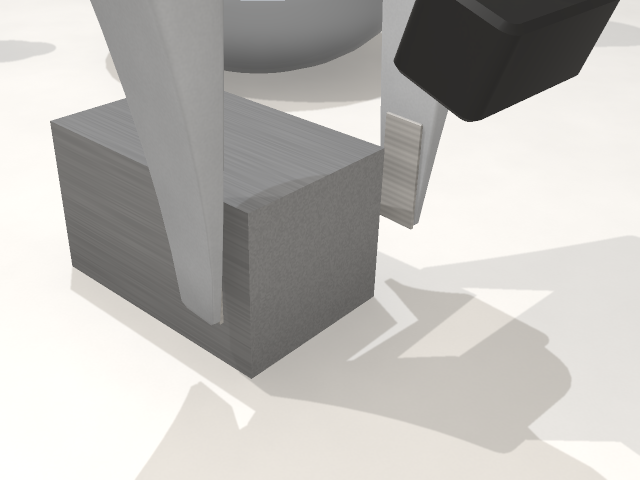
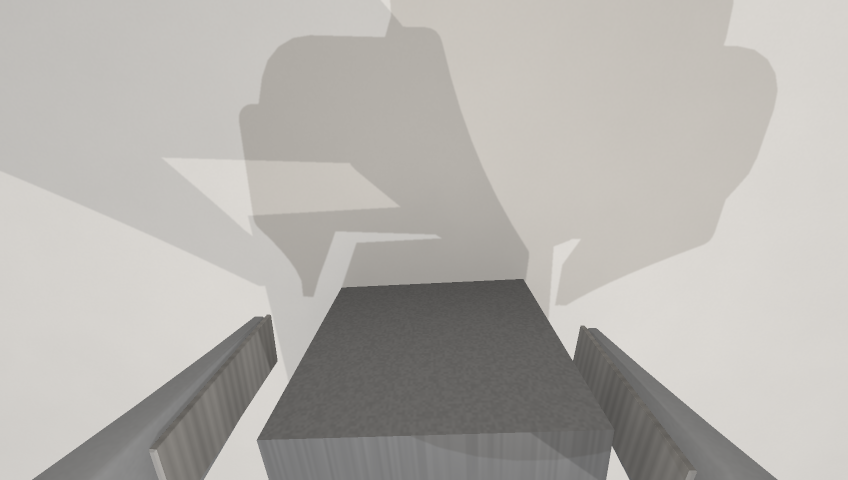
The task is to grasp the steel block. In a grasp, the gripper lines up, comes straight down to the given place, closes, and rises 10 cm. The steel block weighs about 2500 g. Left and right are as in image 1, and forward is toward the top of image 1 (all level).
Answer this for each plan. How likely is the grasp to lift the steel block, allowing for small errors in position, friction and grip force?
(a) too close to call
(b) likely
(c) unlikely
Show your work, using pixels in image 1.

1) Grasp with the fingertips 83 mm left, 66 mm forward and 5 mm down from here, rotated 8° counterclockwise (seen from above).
Open fingertips: (9, 217) and (177, 148)
Their height above the table: 20 mm
Way in: clear.
Between the pads: nothing. They close 9 mm to the side of it.
Answer: c
